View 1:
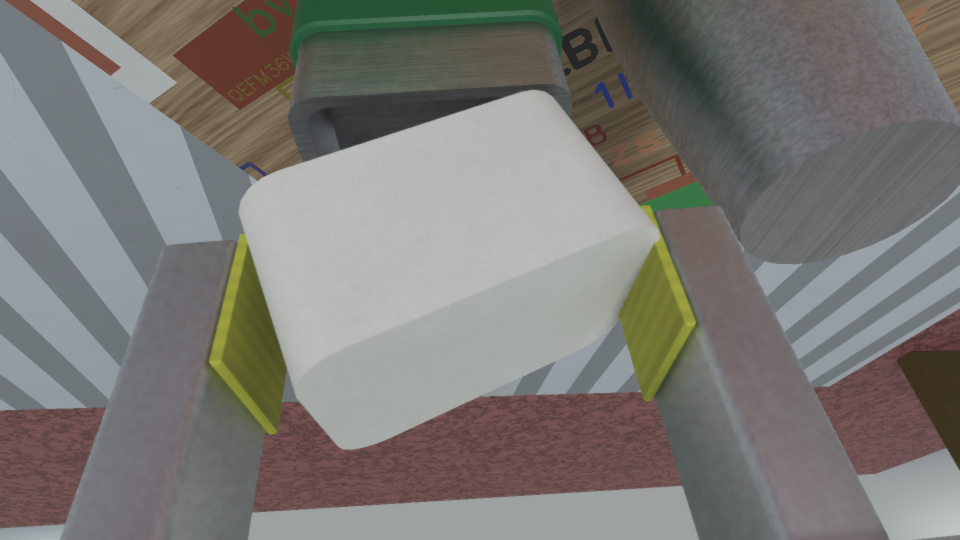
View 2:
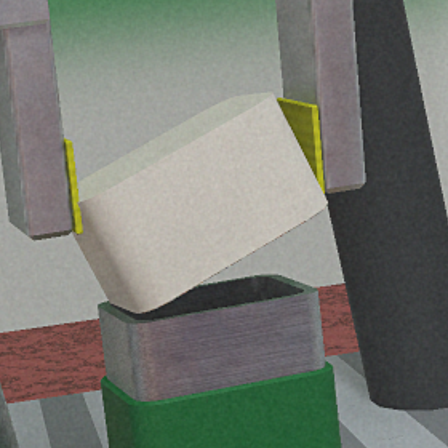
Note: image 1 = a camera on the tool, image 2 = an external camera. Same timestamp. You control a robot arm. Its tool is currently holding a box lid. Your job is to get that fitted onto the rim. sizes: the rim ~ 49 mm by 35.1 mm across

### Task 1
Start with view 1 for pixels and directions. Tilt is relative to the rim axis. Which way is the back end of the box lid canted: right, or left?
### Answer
It's canted right.
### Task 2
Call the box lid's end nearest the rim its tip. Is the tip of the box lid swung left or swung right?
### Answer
It's swung left.
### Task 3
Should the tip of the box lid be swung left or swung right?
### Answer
It should be swung right.
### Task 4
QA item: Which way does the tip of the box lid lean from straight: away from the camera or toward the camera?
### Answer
The tip leans 2° toward the camera.
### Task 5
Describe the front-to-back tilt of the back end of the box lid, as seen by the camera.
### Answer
Leaning away from the camera
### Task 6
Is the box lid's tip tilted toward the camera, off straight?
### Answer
Yes.
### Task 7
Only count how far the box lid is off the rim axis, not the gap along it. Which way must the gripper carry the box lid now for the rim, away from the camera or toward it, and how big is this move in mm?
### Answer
Toward the camera, 0.6 mm.
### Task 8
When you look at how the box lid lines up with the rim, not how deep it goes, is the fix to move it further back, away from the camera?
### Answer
No
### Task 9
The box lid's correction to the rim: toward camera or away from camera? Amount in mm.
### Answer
Toward camera, 0.6 mm.
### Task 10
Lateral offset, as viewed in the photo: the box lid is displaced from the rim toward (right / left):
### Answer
Left
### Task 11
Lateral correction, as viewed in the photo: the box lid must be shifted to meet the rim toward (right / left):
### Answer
Right
